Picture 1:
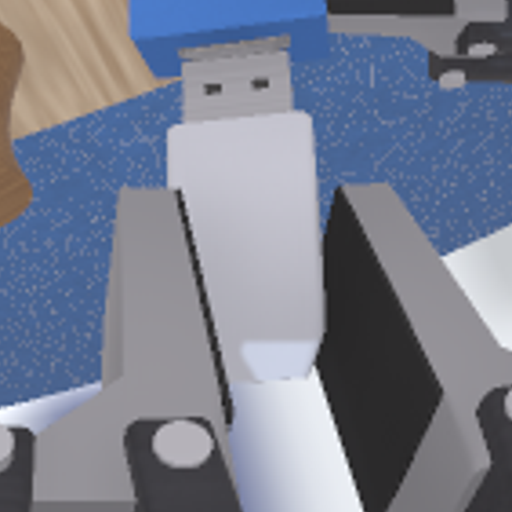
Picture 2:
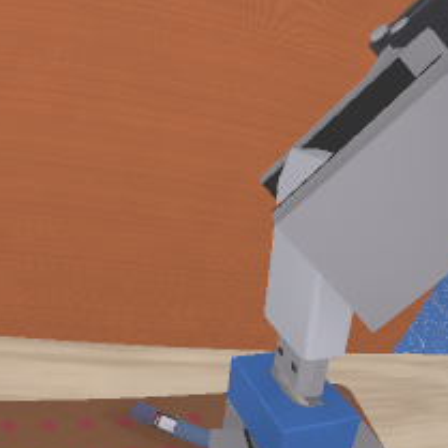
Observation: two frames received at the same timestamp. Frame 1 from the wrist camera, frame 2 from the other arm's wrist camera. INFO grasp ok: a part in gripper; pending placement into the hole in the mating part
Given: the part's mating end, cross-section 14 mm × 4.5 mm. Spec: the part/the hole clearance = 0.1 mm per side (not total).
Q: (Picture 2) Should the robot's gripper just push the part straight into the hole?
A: Yes. It's lined up and straight, so slide it straight in.
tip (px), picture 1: [236, 61]
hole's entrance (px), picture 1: [235, 49]
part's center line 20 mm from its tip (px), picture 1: [244, 210]
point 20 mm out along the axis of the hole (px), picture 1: [244, 197]
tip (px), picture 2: [294, 377]
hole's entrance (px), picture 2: [292, 384]
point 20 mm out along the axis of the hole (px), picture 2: [309, 288]
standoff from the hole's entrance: 2 mm
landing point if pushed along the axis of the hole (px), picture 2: [293, 384]
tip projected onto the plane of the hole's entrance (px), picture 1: [235, 49]
